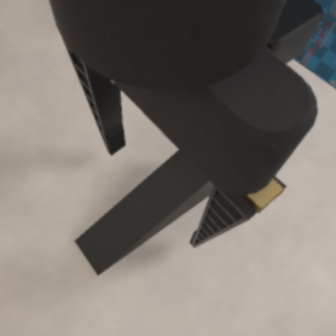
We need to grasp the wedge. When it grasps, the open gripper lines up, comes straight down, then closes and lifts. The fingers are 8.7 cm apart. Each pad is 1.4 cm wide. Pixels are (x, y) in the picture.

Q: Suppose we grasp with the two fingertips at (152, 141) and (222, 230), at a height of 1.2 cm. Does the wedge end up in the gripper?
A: Yes.
